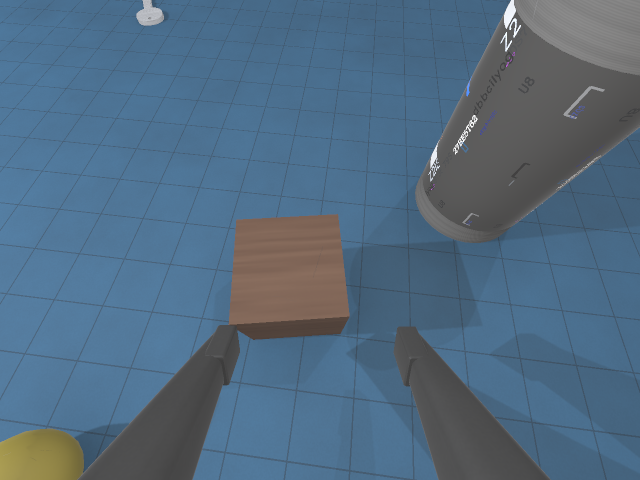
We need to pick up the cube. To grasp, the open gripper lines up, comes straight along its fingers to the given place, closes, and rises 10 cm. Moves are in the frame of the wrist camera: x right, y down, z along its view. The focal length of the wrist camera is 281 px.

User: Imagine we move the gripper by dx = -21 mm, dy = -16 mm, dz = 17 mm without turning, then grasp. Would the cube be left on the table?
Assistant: Yes.
